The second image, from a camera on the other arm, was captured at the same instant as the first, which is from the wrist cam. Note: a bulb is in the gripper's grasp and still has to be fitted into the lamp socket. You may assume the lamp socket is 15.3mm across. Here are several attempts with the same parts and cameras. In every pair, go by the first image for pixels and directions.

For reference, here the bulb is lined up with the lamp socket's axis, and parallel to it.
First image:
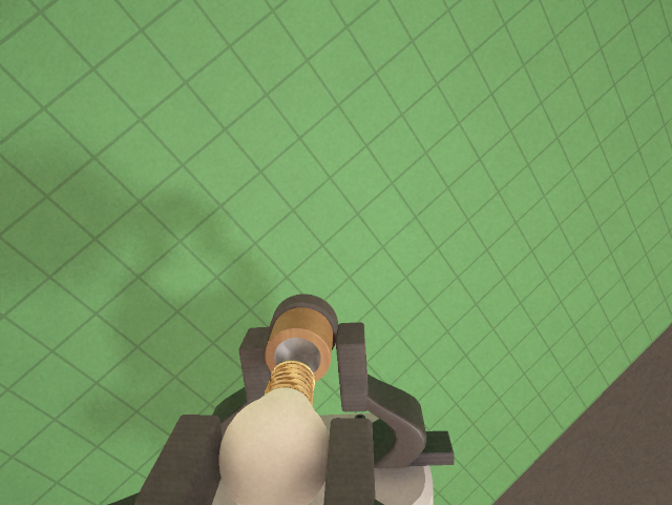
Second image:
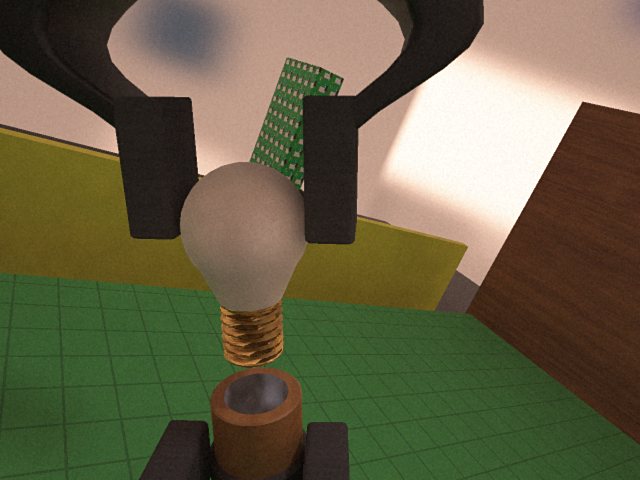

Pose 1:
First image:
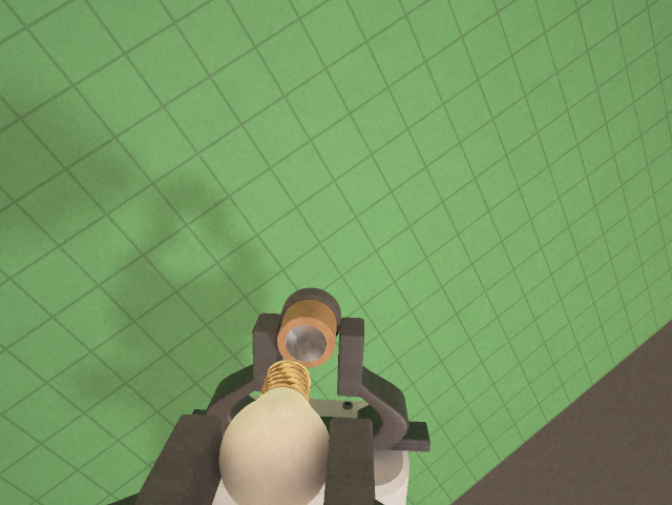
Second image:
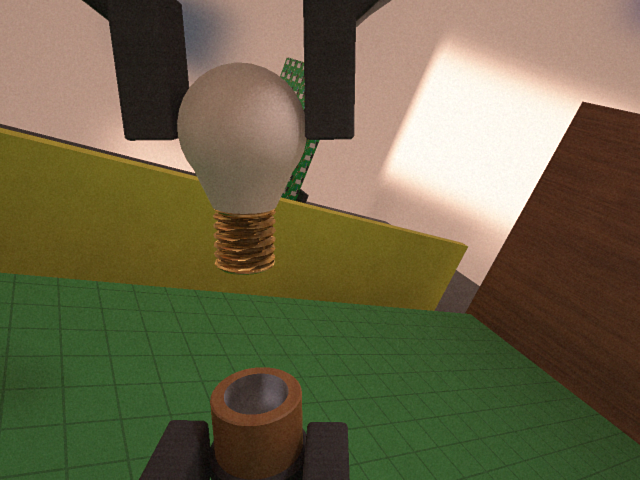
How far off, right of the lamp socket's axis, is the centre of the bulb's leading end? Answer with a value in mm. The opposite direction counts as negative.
-3
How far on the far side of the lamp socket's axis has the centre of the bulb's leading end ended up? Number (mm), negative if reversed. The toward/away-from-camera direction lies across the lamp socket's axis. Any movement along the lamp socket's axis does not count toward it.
-6
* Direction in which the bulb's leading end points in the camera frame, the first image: [-0.01, -0.34, 0.94]

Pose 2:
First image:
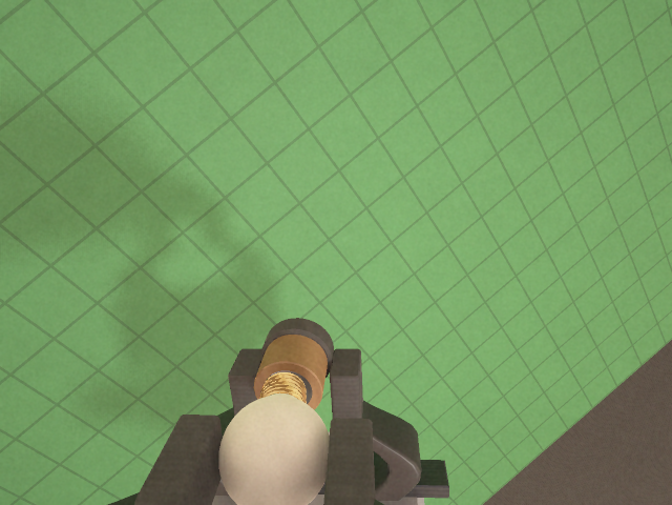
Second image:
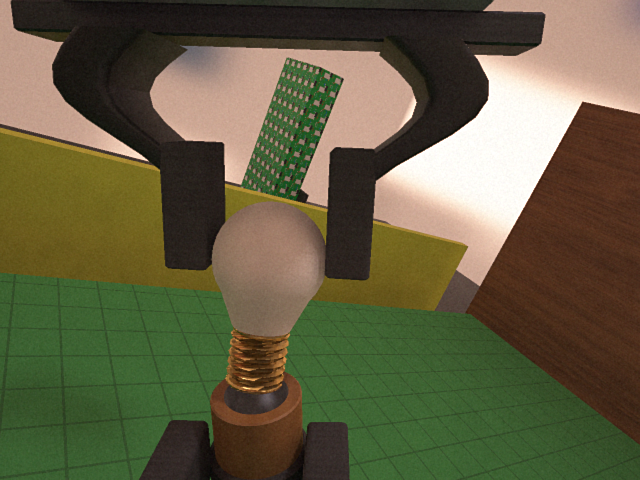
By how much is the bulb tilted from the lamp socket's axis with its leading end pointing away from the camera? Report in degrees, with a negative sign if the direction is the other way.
+13.4
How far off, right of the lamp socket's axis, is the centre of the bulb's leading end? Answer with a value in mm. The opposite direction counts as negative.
-1
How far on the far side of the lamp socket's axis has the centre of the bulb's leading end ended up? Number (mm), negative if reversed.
-1
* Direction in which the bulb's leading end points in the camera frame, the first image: [-0.06, -0.19, 0.98]
